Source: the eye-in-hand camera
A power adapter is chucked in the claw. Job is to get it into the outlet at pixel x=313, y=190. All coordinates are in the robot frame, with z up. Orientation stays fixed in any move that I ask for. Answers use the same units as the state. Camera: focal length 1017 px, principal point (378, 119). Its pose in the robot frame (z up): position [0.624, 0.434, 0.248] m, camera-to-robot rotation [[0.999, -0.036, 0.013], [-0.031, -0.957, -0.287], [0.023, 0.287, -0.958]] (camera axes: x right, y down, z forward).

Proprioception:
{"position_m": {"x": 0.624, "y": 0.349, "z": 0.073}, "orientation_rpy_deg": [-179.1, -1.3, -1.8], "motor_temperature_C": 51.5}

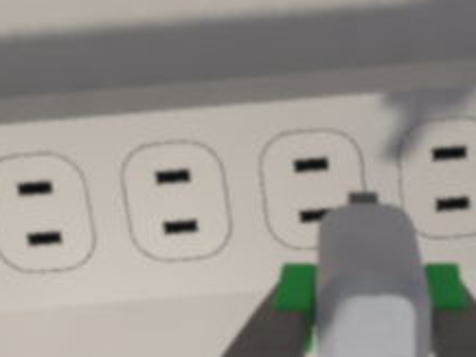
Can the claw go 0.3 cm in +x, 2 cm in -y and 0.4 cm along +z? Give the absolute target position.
{"x": 0.627, "y": 0.329, "z": 0.077}

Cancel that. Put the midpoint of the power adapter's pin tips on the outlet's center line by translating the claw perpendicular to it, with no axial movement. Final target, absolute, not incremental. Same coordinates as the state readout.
{"x": 0.613, "y": 0.349, "z": 0.073}
